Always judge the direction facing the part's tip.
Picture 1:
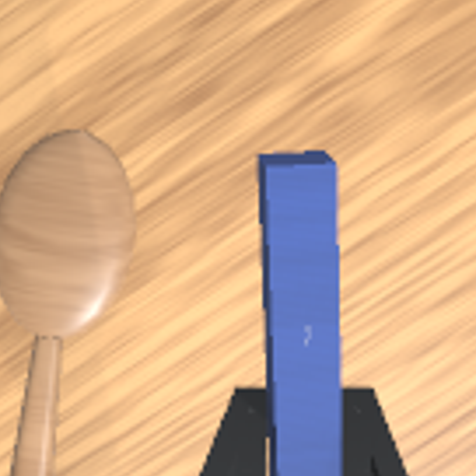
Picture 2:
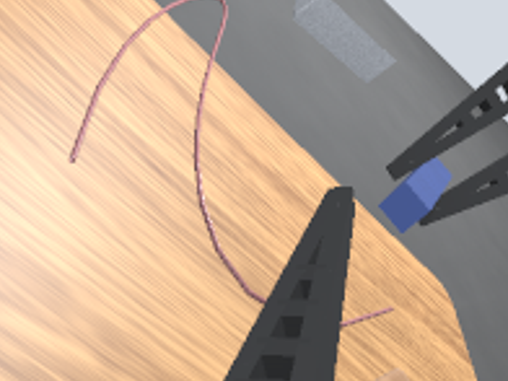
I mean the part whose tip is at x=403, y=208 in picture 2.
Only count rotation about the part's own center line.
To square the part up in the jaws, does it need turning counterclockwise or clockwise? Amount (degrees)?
Clockwise, 9 degrees
